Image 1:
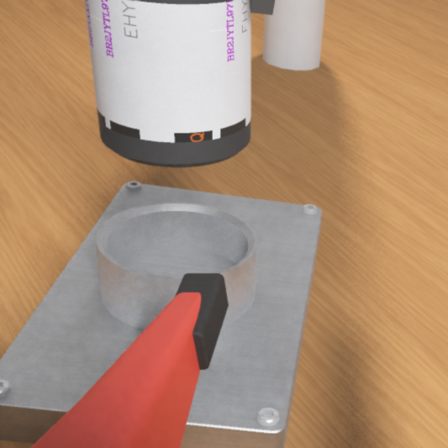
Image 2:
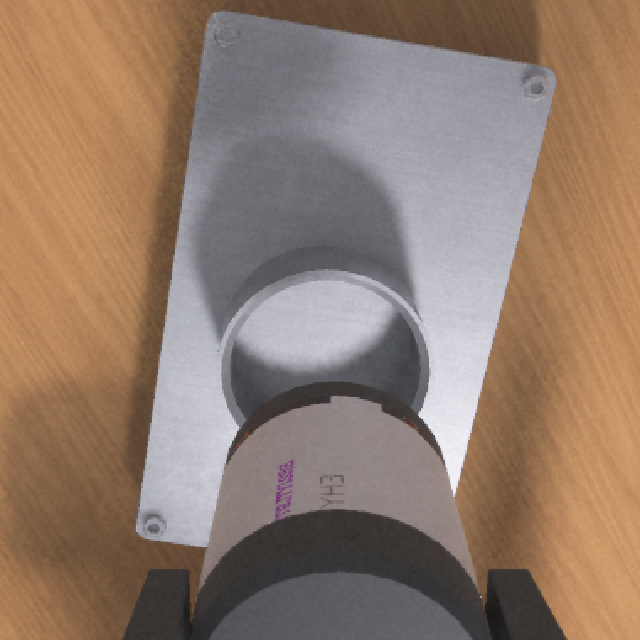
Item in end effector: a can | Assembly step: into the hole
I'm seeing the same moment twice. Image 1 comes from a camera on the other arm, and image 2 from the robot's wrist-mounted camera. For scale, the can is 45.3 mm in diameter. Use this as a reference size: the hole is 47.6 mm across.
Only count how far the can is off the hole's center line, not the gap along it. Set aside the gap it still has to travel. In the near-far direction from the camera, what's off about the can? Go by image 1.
It's too near the camera.

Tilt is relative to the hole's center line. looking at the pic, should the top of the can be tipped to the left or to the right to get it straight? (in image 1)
right

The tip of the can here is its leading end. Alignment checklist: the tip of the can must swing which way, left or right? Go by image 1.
left
